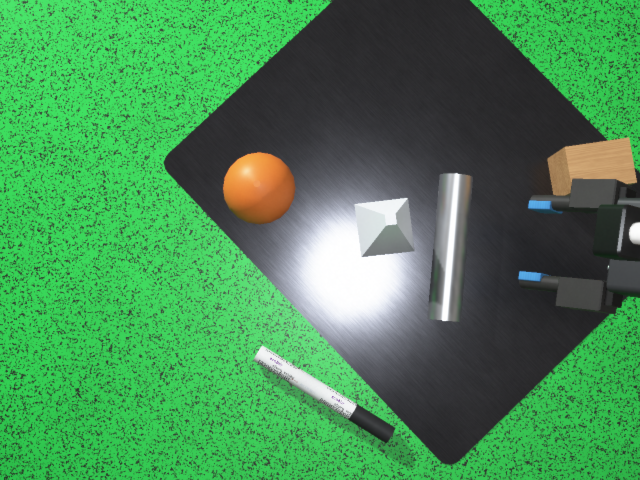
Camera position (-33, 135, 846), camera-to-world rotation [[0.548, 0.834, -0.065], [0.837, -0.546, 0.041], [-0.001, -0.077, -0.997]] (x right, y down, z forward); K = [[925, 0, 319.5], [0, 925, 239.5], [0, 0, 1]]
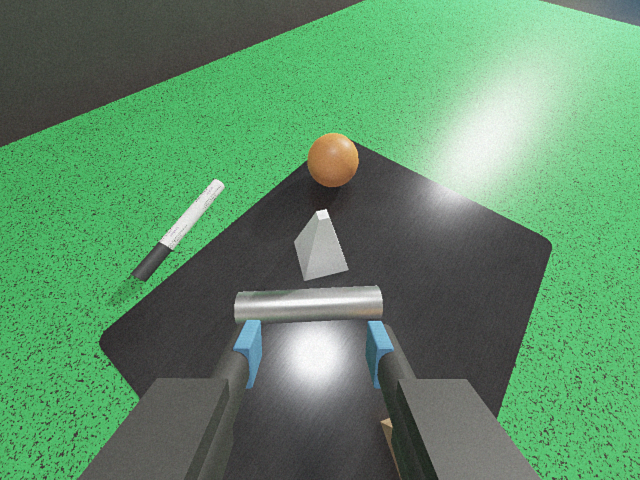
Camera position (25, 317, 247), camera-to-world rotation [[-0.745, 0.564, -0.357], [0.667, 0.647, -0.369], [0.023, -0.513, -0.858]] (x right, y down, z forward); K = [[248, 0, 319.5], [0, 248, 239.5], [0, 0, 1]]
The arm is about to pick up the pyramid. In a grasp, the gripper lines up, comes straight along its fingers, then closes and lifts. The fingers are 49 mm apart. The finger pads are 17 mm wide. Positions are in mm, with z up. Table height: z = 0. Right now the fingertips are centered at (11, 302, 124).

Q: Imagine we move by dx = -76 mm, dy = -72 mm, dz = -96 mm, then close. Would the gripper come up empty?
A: No

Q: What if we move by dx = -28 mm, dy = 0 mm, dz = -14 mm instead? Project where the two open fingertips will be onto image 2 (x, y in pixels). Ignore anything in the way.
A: (308, 306) and (396, 307)

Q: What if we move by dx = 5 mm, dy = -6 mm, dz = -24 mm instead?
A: (256, 343) and (345, 344)

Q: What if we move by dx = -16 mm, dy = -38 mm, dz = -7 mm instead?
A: (249, 267) and (334, 268)

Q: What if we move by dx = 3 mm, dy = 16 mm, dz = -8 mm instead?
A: (279, 374) and (384, 374)

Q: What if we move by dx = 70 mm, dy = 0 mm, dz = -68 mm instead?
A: (184, 440) and (266, 440)

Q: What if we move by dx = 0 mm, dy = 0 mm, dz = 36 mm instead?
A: (242, 319) and (385, 320)

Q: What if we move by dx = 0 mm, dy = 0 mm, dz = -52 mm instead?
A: (275, 352) and (351, 352)

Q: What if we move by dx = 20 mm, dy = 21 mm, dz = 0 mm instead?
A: (250, 415) and (371, 415)
